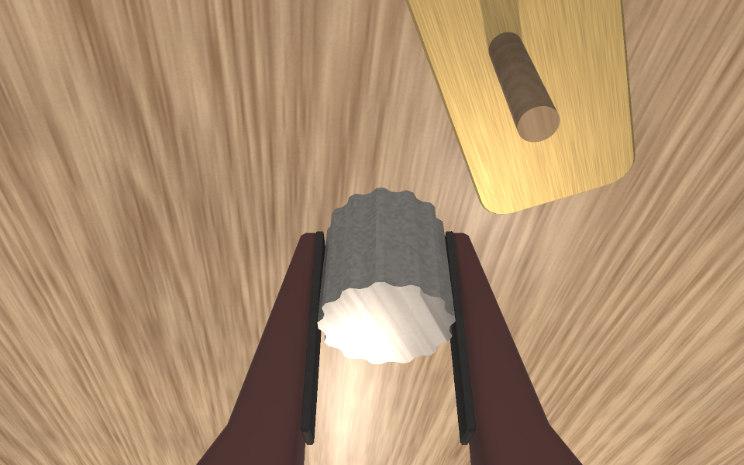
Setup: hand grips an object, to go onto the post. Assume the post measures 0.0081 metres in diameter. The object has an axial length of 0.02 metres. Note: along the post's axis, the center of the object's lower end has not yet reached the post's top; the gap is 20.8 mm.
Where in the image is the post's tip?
(538, 124)
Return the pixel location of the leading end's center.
(385, 232)
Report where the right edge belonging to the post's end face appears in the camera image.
(559, 119)
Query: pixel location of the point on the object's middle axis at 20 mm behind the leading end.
(386, 325)
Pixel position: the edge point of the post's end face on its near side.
(536, 106)
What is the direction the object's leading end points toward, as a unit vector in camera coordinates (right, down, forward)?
[0.01, -0.69, 0.72]
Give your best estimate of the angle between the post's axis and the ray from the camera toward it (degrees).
36 deg
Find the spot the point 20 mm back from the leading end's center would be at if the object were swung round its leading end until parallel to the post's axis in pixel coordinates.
(388, 325)
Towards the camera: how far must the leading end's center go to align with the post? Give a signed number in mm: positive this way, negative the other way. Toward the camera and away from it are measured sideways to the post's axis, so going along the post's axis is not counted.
0.2
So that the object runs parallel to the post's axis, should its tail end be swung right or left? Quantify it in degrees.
right, 1 deg
